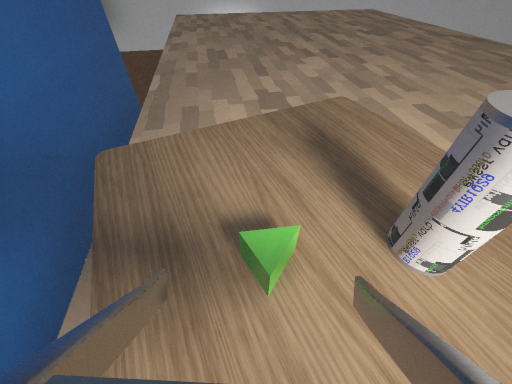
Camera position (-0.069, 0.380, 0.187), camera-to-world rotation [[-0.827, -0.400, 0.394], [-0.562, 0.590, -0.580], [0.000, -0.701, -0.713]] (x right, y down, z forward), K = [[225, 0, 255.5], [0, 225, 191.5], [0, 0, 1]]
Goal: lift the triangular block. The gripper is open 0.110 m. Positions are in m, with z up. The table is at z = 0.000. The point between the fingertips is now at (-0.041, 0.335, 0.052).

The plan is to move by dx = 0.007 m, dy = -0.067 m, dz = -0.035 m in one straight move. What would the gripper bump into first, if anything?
Nothing

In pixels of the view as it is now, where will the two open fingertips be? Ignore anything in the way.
(231, 233) and (356, 237)
